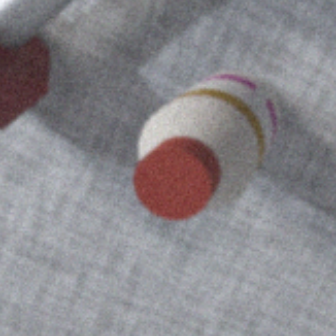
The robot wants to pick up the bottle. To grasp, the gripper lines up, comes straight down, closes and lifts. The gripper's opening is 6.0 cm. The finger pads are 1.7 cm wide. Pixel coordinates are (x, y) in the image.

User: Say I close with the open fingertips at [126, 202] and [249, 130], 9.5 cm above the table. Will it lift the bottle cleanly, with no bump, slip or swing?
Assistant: Yes.
